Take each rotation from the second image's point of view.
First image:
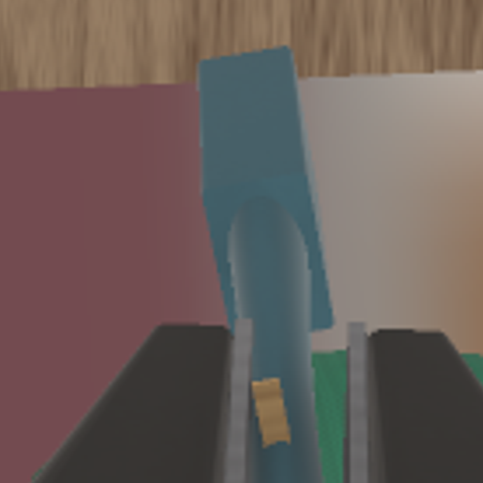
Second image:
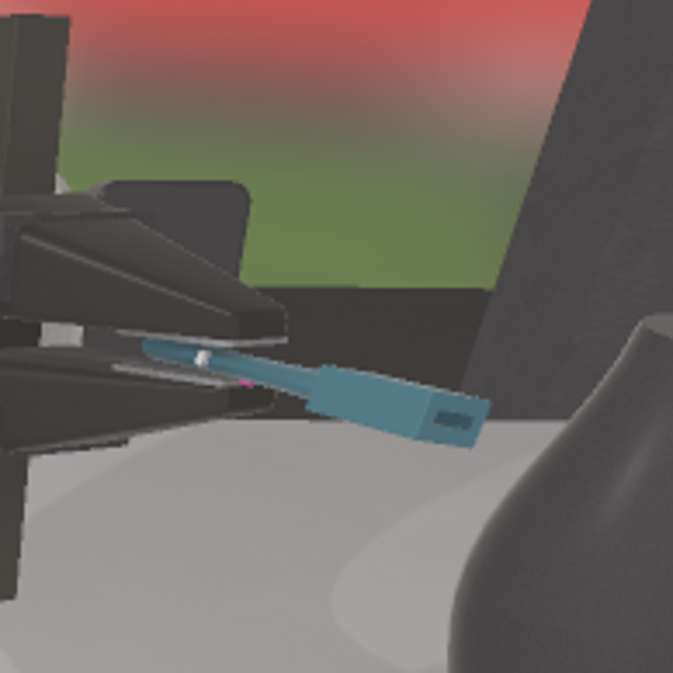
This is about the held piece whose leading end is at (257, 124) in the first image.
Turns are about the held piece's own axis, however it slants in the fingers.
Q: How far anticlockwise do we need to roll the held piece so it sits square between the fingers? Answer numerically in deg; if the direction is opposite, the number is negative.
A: 11
